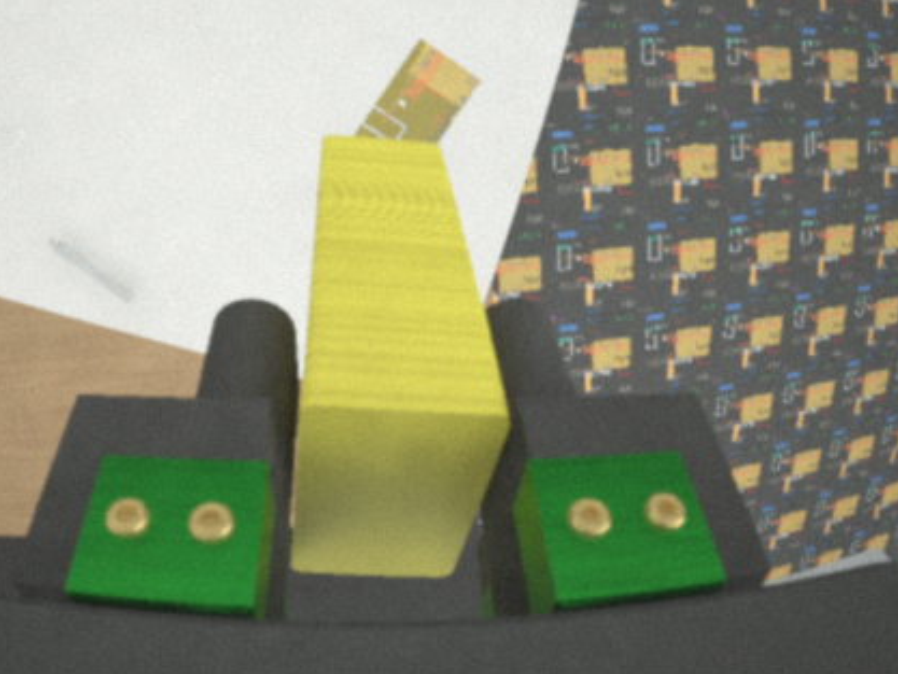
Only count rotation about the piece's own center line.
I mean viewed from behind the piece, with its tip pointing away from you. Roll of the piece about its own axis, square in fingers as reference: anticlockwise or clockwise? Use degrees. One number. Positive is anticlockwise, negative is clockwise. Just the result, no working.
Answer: -5
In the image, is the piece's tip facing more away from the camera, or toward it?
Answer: Away
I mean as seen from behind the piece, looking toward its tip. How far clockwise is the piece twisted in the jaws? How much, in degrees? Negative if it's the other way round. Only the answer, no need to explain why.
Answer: 5
